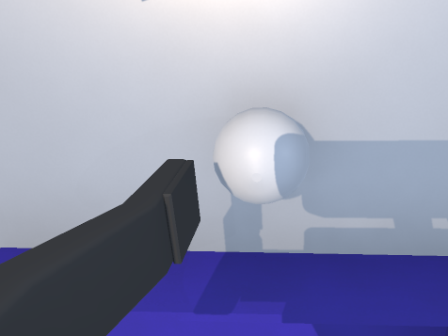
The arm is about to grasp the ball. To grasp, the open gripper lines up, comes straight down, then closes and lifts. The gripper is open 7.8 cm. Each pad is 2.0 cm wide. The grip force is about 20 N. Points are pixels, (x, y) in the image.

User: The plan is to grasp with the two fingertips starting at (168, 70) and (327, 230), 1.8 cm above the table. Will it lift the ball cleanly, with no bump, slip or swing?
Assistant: Yes.
